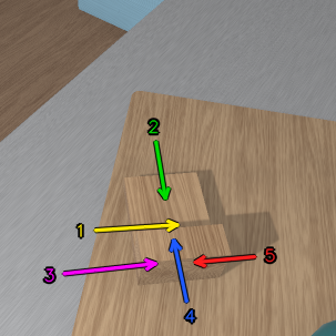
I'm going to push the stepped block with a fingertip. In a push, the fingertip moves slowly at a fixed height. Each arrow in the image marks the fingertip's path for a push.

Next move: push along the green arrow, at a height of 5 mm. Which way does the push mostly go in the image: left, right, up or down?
down

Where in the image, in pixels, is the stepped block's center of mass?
[172, 233]

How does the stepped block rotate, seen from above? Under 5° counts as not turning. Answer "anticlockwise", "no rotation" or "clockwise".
no rotation
